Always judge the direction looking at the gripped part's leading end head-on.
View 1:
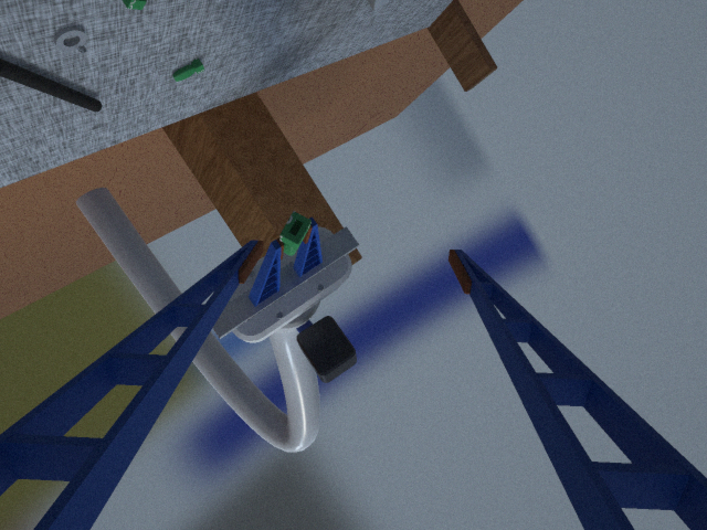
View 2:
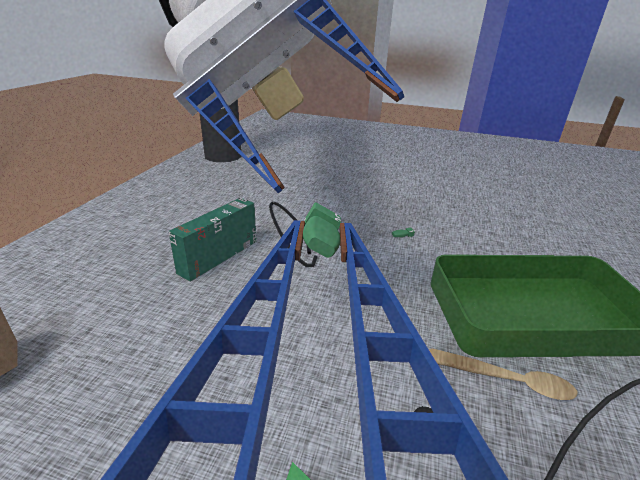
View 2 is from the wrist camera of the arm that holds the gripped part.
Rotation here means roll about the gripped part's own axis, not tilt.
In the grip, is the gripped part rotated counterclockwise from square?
yes
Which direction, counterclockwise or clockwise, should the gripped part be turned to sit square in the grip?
clockwise
